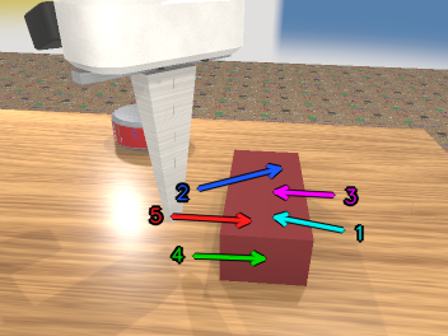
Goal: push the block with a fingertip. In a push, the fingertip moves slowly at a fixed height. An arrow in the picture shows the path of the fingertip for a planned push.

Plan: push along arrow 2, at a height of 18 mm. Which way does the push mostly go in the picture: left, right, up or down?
right

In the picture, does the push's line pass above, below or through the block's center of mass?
Above it

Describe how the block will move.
It slides, and turns clockwise by about 30° (seen from above).
